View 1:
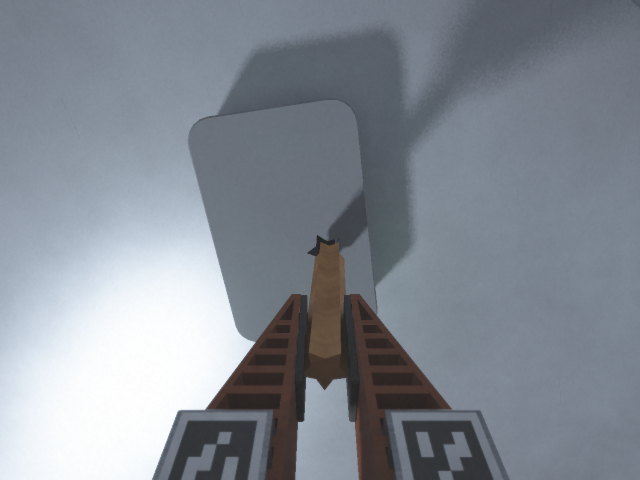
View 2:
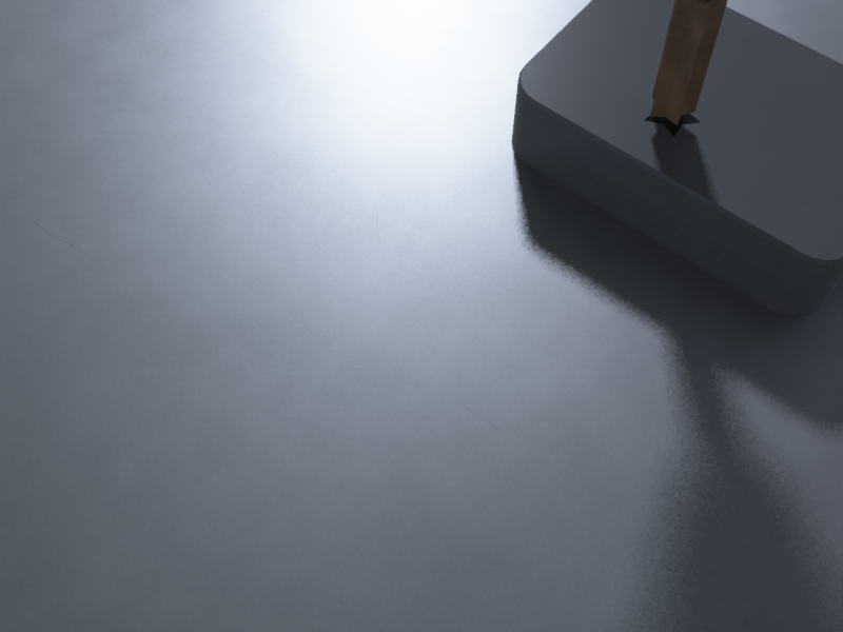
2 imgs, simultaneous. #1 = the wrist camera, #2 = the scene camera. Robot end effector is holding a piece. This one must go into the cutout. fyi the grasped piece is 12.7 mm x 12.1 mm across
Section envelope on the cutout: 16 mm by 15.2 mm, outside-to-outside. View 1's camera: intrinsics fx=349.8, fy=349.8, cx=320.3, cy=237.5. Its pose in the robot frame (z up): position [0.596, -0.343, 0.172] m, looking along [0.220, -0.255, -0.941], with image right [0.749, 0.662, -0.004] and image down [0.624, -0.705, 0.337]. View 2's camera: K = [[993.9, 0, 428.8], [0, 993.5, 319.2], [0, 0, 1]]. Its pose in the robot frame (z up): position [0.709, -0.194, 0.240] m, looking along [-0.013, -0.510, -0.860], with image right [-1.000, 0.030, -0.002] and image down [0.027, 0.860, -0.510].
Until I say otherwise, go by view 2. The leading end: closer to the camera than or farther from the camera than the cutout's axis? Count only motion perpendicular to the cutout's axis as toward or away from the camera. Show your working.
View 2: leading end at (670, 108), cutout at (671, 114)
View 1: leading end at (329, 253), cutout at (325, 250)
Let g be the gap along the axis, d the offset away from view 2's camera, and s the offset to the right in view 2
s ≈ -0.7 mm
In view 2 it looks 1.4 mm out along the axis: 0.69 g + 0.72 d = 1.4
In view 1 it looks 1.9 mm across the axis (right is positive): -0.9 d - 0.44 s = 1.9
Solving: g = 3.9 mm, d = -1.8 mm
Answer: Closer
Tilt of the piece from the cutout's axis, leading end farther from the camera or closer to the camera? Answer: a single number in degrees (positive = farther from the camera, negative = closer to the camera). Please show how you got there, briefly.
If it were straight, the piece would be seen about 44° from end-on
It's seen about 47° from end-on
Its rear end leans 47 - 44 = 3° farther from the camera, so its leading end points closer to the camera
Answer: -3
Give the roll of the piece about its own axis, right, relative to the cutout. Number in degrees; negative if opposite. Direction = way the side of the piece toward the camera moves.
+10
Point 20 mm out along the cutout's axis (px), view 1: (325, 269)
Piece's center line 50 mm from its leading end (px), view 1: (326, 323)
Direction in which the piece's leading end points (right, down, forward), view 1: [0.04, -0.38, 0.92]
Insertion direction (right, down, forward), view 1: [0.00, -0.34, 0.94]
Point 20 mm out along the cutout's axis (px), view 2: (687, 62)
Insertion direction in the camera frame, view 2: [0.00, 0.51, 0.86]
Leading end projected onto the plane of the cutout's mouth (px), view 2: (667, 118)
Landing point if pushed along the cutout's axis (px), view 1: (329, 250)
